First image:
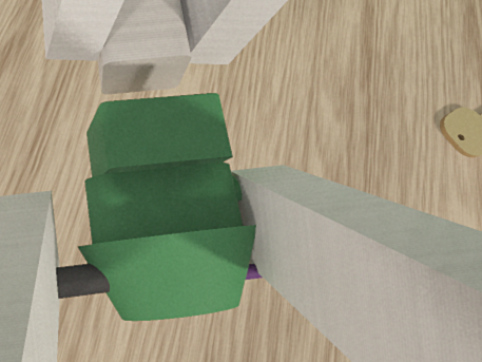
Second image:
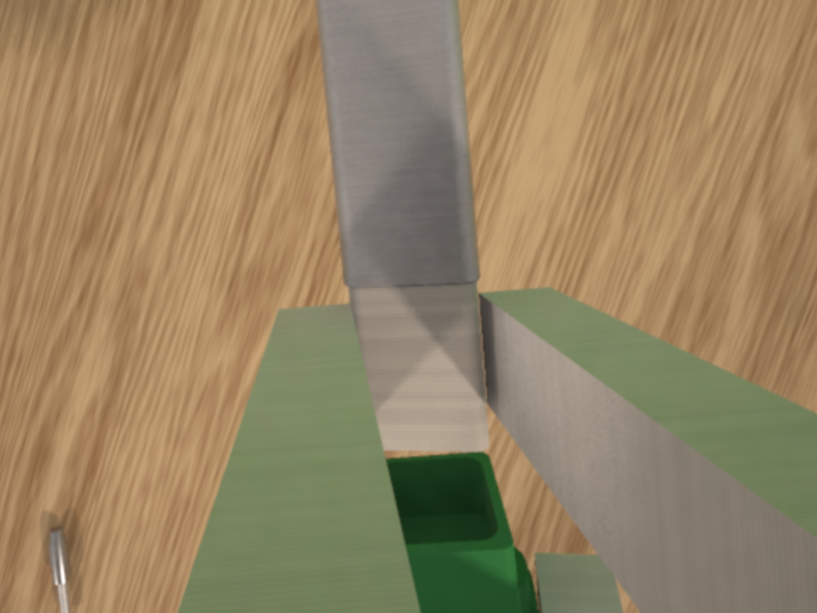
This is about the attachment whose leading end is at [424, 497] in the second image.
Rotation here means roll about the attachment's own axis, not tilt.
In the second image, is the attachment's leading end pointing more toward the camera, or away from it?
Toward

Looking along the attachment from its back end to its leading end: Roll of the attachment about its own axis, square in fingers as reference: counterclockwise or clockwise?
Clockwise

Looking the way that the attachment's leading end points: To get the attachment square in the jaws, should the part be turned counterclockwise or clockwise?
Counterclockwise
